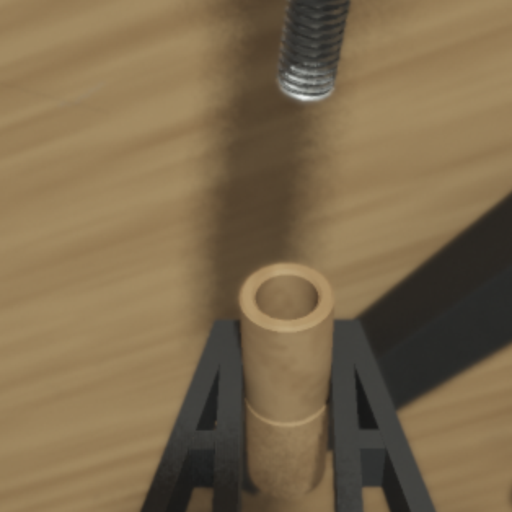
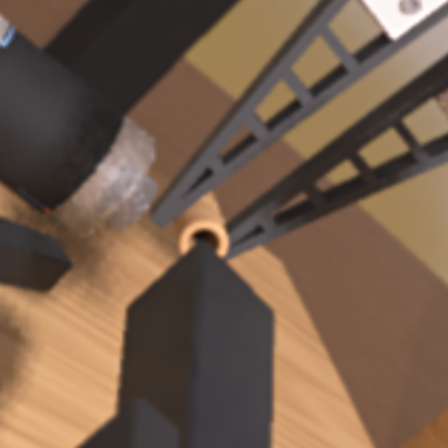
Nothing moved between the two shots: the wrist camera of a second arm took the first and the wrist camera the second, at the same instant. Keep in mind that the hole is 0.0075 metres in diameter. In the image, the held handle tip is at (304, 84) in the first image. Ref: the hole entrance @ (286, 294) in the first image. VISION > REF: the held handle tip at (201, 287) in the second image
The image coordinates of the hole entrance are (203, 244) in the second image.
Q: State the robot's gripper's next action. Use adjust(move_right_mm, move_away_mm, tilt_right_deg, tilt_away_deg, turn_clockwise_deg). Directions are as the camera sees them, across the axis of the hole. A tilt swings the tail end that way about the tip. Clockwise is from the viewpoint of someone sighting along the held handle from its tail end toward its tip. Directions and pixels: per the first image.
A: adjust(-1.8, -2.1, -7, -1, 0)
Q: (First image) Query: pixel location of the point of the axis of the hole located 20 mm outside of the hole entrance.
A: (286, 156)
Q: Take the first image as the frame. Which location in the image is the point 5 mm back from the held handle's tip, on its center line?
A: (312, 38)
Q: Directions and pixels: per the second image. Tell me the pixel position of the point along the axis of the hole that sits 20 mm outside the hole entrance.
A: (211, 275)
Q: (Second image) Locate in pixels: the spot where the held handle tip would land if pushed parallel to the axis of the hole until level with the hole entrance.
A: (192, 244)
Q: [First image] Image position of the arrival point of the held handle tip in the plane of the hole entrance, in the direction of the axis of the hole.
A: (301, 281)
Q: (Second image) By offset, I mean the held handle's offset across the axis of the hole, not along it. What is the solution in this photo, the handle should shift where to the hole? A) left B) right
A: B
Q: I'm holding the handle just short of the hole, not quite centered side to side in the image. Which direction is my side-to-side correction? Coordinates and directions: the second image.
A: Rightward.
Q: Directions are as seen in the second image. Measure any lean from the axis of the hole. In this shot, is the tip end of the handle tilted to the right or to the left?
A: It's tilted to the right.
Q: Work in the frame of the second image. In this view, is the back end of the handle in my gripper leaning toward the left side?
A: Yes
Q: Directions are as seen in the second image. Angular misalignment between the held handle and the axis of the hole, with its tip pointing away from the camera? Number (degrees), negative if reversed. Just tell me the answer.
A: 6
